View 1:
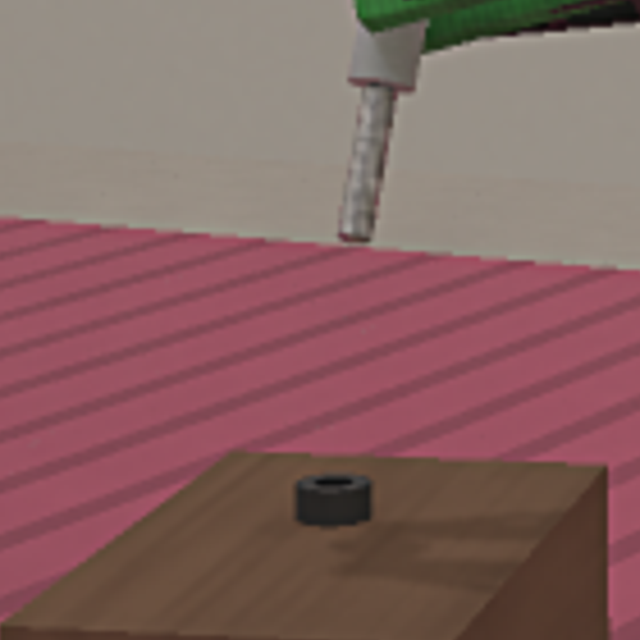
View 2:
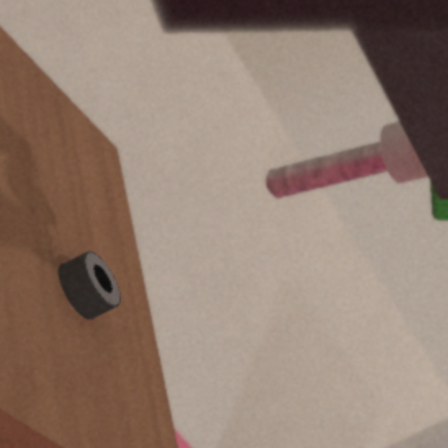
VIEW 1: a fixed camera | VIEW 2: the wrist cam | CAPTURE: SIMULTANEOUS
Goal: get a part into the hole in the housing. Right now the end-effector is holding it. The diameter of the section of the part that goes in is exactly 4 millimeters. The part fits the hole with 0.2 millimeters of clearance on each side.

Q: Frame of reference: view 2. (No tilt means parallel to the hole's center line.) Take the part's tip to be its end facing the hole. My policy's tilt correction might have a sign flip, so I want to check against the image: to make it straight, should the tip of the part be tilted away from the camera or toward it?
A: The tip should be tilted toward the camera.
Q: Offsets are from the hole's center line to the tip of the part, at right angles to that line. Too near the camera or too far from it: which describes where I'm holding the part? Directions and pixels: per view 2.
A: Too near the camera.
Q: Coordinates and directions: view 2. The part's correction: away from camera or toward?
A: Away from the camera.
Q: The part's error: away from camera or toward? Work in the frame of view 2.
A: Toward the camera.
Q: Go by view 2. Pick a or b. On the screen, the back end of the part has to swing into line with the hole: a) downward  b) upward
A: b
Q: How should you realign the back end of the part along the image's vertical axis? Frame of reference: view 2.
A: Tilt it up
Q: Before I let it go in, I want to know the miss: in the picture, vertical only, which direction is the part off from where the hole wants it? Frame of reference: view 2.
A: Up
